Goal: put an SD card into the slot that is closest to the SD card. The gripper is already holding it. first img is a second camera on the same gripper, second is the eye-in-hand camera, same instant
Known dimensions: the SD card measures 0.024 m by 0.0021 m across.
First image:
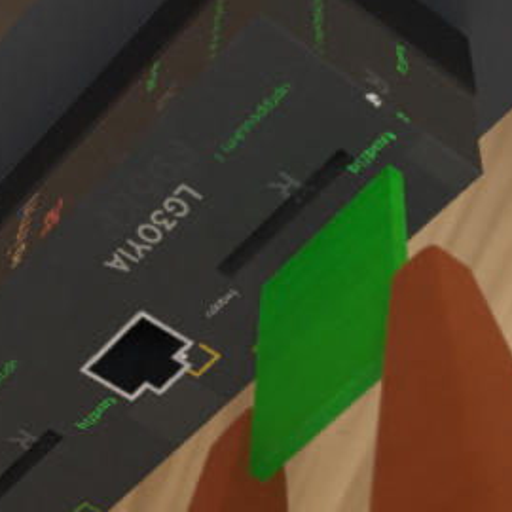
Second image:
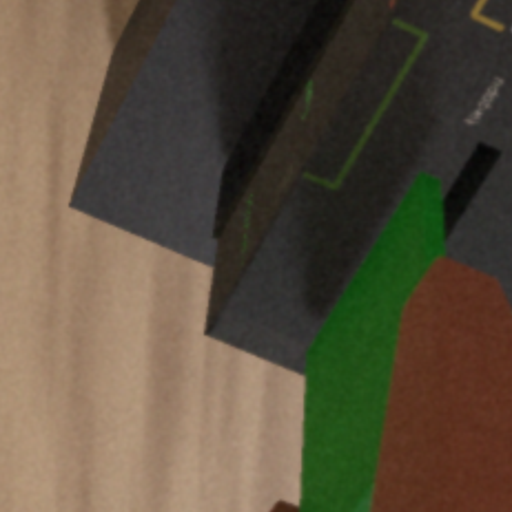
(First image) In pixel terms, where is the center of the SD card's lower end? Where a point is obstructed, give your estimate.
(330, 230)
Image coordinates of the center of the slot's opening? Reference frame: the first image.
(283, 215)
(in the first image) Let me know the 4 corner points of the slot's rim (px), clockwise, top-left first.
(214, 268), (340, 147), (356, 159), (230, 278)
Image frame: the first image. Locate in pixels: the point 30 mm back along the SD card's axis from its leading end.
(329, 401)
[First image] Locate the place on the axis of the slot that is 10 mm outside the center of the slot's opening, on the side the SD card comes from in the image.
(281, 267)
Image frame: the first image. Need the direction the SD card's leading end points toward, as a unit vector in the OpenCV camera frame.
[0.00, -0.49, 0.87]
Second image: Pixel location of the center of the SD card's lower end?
(371, 267)
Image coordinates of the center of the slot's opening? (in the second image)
(430, 242)
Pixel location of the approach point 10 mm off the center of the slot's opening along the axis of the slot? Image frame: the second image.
(432, 302)
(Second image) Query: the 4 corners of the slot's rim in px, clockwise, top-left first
(479, 140), (503, 151), (383, 338), (361, 328)
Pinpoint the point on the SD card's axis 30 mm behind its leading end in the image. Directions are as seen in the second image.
(372, 484)
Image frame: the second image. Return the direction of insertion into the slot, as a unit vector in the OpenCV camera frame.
[0.01, -0.46, 0.89]
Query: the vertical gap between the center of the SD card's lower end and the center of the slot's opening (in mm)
2.7 mm
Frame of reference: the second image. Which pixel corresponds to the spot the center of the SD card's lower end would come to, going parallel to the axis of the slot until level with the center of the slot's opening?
(371, 251)
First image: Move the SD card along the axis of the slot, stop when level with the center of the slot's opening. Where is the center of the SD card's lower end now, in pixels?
(330, 217)
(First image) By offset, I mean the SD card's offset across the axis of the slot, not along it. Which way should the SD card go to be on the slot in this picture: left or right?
left
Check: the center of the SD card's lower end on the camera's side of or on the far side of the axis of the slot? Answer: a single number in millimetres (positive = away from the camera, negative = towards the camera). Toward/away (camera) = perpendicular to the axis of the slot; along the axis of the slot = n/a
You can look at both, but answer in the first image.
+0.1
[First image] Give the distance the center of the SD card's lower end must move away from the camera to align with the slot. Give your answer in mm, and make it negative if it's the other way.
-0.1
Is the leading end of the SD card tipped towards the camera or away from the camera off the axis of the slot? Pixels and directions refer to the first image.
away
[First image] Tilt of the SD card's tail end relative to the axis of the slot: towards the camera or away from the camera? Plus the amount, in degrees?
towards, 2°
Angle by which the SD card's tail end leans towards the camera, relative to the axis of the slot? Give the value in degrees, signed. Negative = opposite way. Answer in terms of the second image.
-2
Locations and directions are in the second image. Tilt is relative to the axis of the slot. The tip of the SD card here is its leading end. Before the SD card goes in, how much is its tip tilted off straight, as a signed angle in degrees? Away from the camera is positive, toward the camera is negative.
-2°
